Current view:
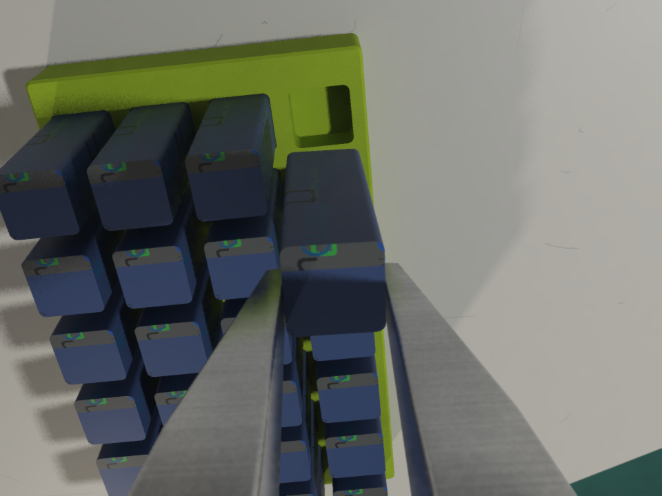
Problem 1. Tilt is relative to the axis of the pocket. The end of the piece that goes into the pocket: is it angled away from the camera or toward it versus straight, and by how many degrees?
Away from the camera, 4.6°

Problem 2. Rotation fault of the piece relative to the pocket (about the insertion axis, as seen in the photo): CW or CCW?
CW

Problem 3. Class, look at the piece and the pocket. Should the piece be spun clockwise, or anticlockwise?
anticlockwise

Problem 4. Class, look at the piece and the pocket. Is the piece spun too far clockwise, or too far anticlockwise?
clockwise

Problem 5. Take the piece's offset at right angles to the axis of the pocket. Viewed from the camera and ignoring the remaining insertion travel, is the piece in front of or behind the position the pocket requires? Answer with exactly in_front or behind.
behind
